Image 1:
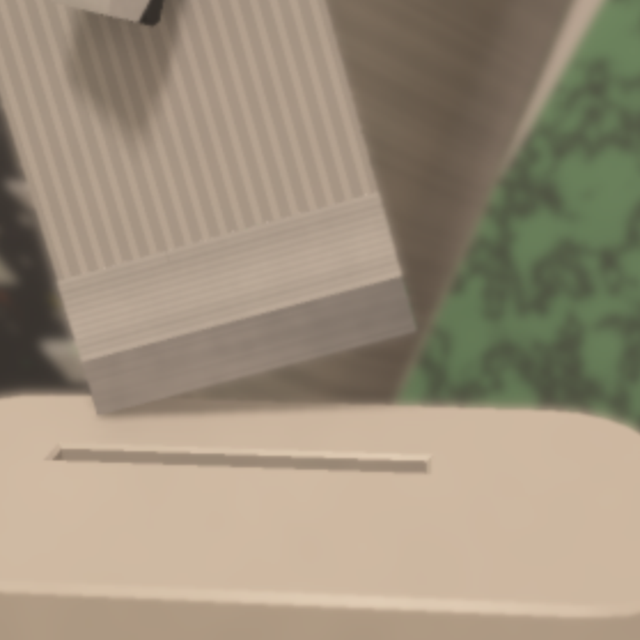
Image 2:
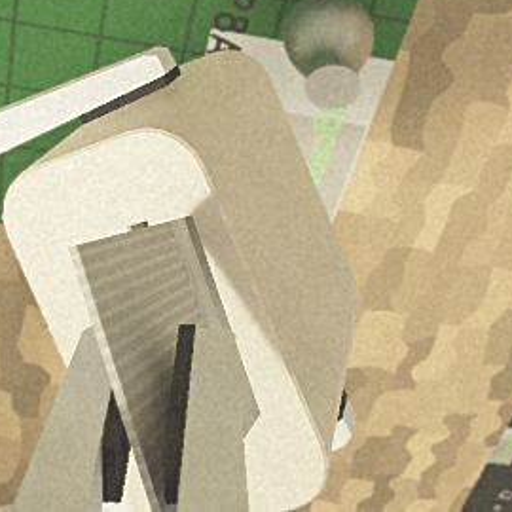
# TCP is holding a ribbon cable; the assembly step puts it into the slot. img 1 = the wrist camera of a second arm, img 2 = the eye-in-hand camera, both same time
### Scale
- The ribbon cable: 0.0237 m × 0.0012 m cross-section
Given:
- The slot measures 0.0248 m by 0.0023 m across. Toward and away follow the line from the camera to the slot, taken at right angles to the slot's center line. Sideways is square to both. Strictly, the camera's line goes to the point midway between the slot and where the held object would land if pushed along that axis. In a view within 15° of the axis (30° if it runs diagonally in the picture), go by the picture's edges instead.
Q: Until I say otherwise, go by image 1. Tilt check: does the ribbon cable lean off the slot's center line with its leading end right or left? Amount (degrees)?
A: Right, 15°
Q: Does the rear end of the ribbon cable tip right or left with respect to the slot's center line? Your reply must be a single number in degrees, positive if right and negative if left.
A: -15
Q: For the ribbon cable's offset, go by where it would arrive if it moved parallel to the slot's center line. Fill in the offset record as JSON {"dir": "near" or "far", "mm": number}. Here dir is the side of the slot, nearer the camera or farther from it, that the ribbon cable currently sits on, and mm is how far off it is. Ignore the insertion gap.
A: {"dir": "far", "mm": 7}
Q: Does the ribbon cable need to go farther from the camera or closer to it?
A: Closer to the camera, by 7 mm.
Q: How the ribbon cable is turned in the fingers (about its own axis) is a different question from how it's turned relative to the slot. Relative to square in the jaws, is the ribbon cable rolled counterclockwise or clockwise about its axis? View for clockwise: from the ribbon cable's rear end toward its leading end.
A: Counterclockwise
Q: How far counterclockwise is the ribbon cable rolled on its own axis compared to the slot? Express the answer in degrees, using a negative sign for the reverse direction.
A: 1
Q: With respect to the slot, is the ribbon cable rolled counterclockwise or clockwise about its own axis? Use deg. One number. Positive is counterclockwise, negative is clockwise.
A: 1
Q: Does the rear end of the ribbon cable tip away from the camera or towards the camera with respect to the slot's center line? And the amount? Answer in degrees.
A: Away, 11°
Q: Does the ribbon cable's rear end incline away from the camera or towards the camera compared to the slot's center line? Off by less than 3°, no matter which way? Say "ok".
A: Away
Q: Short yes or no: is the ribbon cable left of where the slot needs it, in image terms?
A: No
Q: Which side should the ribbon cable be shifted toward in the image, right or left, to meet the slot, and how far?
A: Left, 1 mm
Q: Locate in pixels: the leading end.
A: (256, 372)
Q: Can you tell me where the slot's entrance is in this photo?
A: (239, 457)
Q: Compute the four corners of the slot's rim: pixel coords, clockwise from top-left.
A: (61, 444), (427, 456), (426, 471), (49, 458)
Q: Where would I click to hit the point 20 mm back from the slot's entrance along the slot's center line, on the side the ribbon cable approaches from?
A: (230, 156)
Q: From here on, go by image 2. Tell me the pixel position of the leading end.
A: (220, 313)
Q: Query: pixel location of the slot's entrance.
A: (177, 315)
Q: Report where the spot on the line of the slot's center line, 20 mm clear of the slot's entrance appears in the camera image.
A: (125, 408)
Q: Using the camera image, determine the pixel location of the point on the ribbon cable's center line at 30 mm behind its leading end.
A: (148, 369)
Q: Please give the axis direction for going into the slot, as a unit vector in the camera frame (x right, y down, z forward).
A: [0.19, -0.16, 0.97]
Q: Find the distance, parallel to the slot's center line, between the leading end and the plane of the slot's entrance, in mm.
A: 4 mm
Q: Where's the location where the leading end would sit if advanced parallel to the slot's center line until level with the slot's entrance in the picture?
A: (227, 300)
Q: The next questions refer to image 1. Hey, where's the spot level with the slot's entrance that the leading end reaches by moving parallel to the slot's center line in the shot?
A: (257, 418)
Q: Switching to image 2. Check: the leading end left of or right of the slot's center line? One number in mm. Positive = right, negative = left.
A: 4
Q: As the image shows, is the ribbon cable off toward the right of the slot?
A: Yes
